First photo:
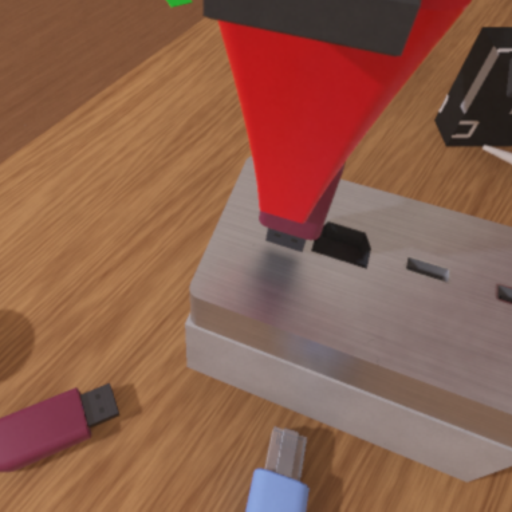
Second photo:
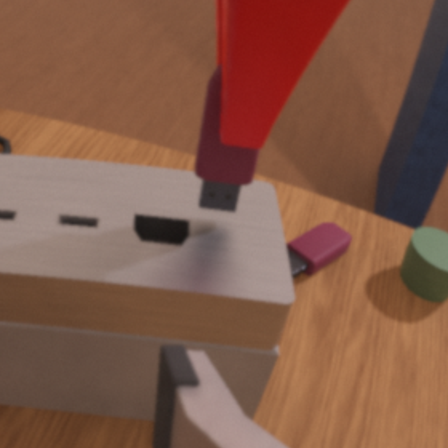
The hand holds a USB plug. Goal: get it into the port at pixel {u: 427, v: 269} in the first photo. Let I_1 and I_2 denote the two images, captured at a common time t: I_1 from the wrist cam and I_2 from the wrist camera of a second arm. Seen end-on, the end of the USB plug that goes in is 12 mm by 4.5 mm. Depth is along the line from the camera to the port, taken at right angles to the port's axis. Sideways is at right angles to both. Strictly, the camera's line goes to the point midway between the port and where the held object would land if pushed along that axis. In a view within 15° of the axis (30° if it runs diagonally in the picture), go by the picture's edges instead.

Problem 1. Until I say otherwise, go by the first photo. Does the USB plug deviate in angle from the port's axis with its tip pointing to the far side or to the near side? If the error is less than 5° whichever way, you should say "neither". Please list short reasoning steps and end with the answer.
Tip at [285, 241]
10 mm back along its center line: [289, 224]
If it were straight, that would be at [290, 223]
The difference has a component of 1.6 px to the near side
At about 2.72 px/mm, that's 1.6 / 2.72 = 0.6 mm
Its upper end leans asin(0.6 / 10) = 3° that way, so its tip points to the far side
Final answer: neither
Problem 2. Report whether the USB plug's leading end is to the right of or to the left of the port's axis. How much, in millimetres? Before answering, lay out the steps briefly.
Tip at [285, 241], port at [427, 269]
Gap along the axis ≈ 4.8 mm
Pushed straight in, it lands at [283, 249]
Its miss has a component of 138.5 px left
Scale that way ≈ 3.36 px/mm
Offset = 138.5 / 3.36 = 41.2 mm
Final answer: 41.2 mm left
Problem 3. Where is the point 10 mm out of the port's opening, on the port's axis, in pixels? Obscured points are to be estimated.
[440, 252]
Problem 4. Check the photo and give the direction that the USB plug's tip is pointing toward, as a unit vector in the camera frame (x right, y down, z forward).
[0.04, 0.58, 0.81]
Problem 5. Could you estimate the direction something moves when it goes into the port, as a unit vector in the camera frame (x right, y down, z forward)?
[0.02, 0.63, 0.78]
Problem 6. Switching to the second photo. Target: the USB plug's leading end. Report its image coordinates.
[216, 206]
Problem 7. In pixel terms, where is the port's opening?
[78, 221]
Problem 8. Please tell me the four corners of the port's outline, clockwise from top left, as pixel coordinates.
[59, 214], [98, 218], [97, 227], [57, 224]
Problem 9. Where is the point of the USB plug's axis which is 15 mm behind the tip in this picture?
[224, 167]
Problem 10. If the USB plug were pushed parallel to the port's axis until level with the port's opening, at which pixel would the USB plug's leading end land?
[214, 218]
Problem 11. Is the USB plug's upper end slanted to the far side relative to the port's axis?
Yes
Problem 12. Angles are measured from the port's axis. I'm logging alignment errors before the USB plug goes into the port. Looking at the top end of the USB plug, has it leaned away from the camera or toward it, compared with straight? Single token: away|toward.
away
